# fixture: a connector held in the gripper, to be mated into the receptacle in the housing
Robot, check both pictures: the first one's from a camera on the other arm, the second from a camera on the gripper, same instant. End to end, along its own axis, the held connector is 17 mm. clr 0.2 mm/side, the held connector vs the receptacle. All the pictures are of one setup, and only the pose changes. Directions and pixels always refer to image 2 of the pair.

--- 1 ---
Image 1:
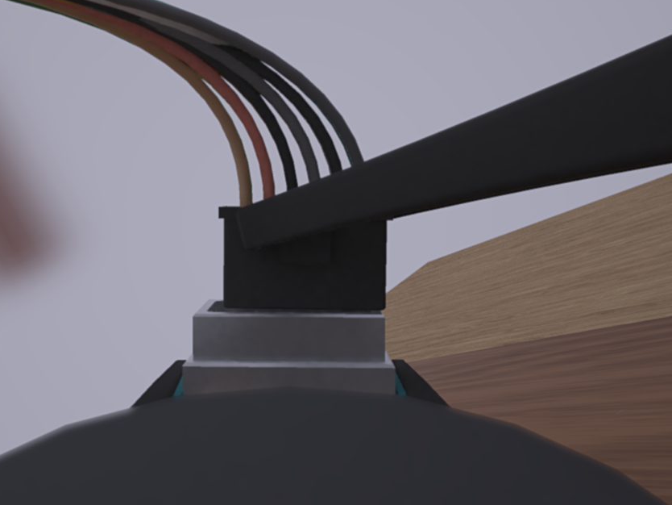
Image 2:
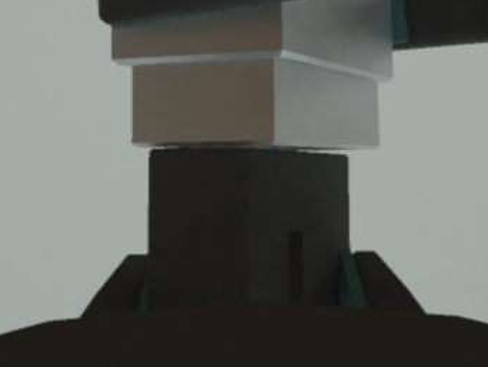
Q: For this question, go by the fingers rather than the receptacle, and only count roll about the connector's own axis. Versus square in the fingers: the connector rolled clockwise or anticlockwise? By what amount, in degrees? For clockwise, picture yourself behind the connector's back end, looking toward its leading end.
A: Anticlockwise, 25.2°
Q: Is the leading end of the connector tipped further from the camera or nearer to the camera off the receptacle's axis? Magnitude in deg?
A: Further, 0.6°
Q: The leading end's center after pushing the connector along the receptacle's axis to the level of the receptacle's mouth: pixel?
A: [256, 148]
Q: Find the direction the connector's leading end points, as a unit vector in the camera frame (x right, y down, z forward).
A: [0.00, -0.99, 0.16]
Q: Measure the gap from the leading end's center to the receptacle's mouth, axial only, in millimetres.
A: 0 mm

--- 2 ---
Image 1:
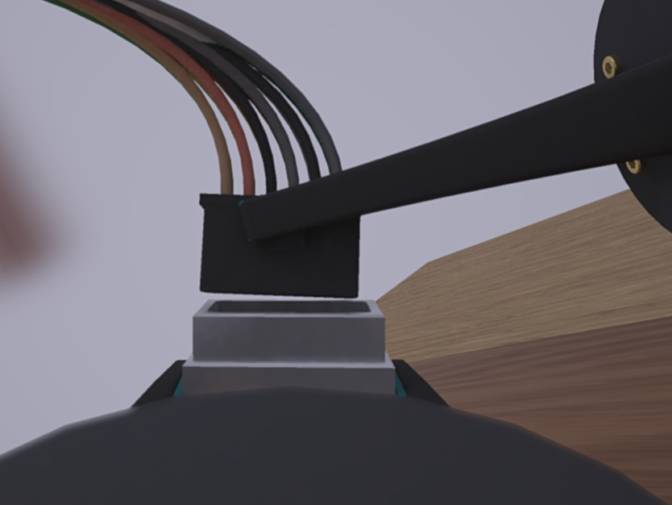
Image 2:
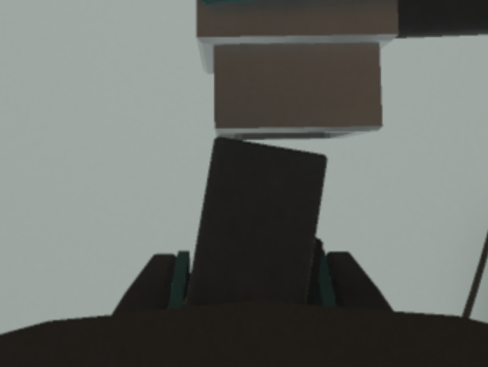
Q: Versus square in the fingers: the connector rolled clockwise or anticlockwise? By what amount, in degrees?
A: Clockwise, 0.2°
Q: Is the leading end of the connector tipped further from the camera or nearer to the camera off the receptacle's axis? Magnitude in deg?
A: Further, 2.6°
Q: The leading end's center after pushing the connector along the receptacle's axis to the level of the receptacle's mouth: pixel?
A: [268, 137]
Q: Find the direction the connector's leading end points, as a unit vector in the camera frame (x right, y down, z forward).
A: [0.17, -0.97, 0.18]
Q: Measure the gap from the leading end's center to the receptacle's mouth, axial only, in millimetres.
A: 2 mm

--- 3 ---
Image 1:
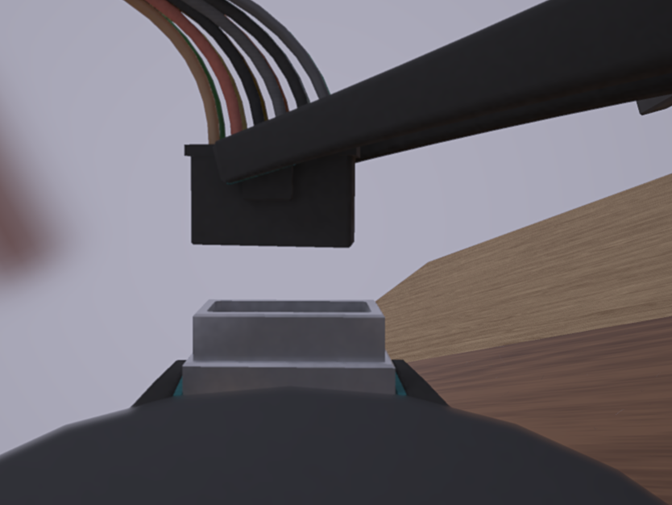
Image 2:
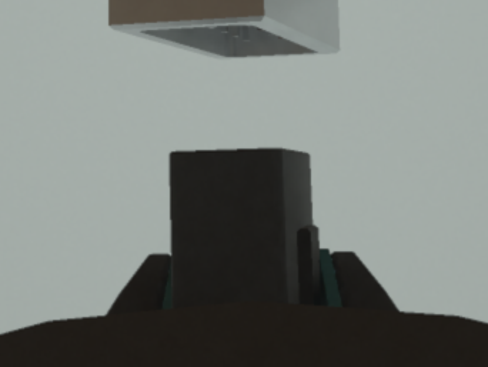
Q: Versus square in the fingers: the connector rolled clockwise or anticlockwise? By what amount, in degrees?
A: Anticlockwise, 8.8°
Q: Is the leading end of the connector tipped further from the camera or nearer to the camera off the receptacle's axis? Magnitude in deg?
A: Further, 0.6°
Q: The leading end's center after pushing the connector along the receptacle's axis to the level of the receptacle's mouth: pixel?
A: [244, 45]
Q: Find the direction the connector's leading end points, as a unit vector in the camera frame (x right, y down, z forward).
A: [-0.03, -0.99, 0.16]
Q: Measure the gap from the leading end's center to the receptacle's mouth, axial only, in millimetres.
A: 11 mm
